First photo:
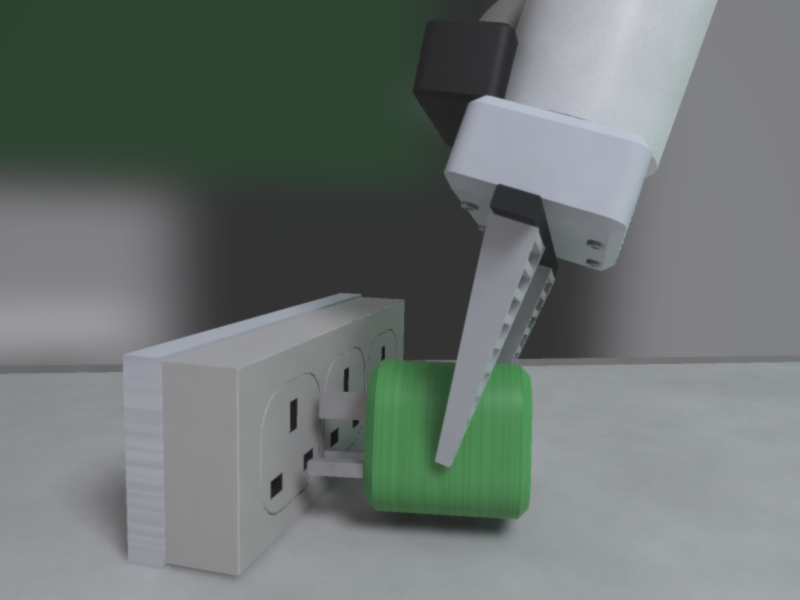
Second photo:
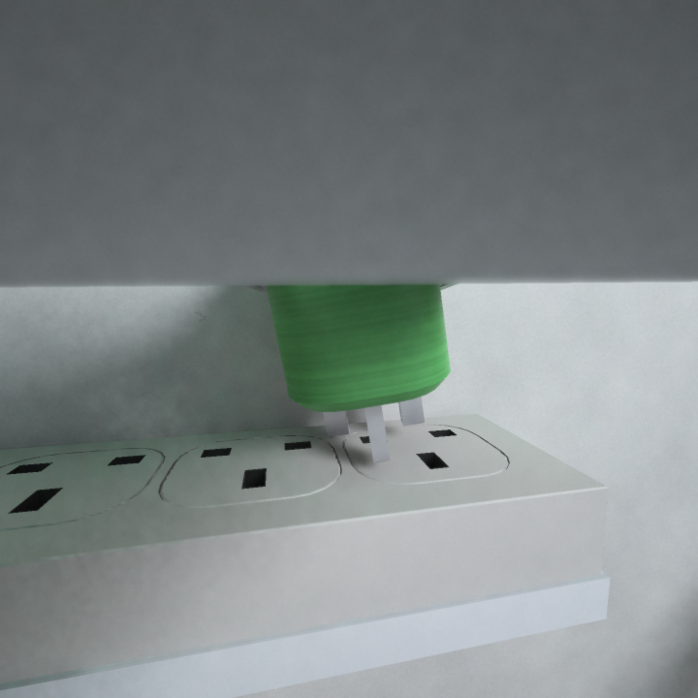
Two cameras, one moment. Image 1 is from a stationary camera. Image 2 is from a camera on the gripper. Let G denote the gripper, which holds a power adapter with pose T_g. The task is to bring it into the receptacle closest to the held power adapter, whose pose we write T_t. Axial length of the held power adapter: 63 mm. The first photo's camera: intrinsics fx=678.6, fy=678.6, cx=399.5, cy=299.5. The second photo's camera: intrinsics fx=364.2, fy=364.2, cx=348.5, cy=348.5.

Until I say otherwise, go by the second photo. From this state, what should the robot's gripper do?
Swing the power adapter's back end 8.7° to the right and 3.5° away from the viewer, pivoting on its tip. Turn it 11.7° anticlockwise, as seen from its back end. Move the power adapter 11.5 mm to the right and 4.1 mm away from the viewer. Then guide it straight in.
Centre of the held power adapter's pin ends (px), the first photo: [318, 429]
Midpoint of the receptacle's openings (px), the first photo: [293, 440]
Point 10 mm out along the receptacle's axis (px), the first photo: [325, 444]
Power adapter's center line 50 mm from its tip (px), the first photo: [483, 437]
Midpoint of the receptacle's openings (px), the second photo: [420, 448]
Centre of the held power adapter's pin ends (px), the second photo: [378, 442]
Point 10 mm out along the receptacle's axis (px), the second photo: [421, 413]
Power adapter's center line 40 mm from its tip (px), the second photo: [353, 293]
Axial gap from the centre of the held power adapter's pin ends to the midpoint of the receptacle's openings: 2.9 mm
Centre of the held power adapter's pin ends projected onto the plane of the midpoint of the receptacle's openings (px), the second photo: [378, 452]
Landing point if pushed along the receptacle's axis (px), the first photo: [310, 428]
